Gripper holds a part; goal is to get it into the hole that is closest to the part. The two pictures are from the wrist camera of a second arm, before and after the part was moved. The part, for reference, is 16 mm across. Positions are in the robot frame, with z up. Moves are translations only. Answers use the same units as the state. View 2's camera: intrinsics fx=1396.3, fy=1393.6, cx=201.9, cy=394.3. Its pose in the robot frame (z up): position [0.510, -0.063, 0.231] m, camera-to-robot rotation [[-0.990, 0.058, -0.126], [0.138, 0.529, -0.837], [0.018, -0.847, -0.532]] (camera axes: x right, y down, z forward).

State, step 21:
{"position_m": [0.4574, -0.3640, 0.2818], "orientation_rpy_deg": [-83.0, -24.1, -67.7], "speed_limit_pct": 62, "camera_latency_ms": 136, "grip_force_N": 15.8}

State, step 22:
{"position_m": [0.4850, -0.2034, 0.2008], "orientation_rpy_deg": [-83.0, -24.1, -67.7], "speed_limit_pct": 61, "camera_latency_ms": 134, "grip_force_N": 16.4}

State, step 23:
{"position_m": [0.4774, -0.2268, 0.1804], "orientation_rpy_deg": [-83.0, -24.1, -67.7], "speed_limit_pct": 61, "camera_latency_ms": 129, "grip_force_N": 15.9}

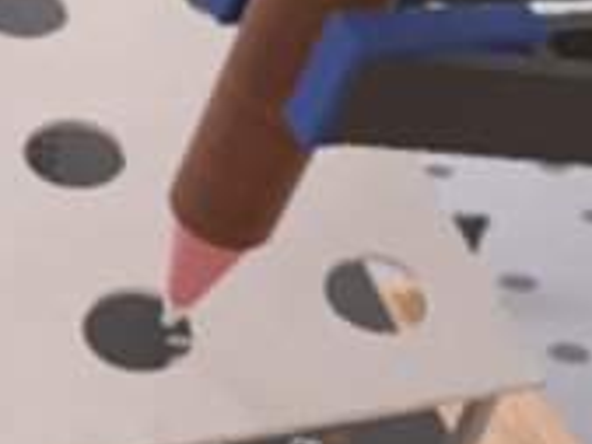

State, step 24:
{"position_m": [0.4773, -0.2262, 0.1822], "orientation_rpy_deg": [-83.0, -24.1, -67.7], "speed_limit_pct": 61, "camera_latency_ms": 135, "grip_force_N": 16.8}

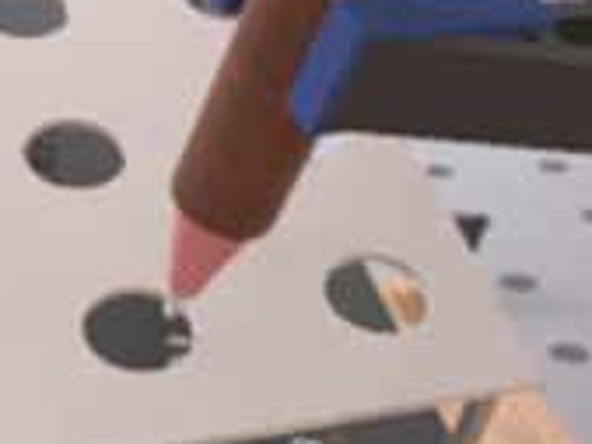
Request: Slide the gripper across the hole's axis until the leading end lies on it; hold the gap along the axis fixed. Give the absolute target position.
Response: [0.4815, -0.2270, 0.1828]
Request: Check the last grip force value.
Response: 16.8 N
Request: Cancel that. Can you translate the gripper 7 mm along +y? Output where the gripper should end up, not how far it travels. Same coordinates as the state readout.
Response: [0.4773, -0.2192, 0.1822]
